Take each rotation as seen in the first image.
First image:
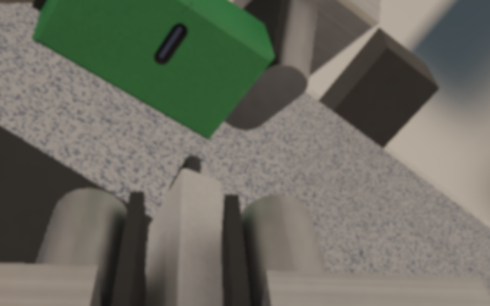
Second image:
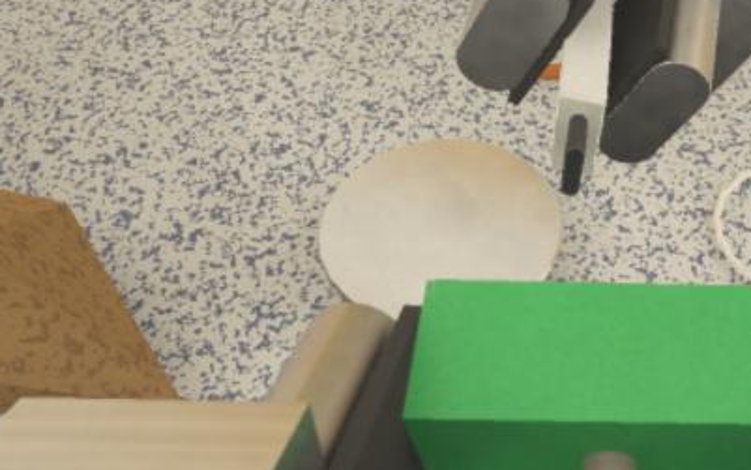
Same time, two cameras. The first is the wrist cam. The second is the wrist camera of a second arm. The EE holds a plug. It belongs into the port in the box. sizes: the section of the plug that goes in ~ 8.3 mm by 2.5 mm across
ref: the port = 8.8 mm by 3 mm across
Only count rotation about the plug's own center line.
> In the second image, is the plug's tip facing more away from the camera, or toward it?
Toward
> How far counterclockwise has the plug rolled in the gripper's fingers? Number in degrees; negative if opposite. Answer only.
-23
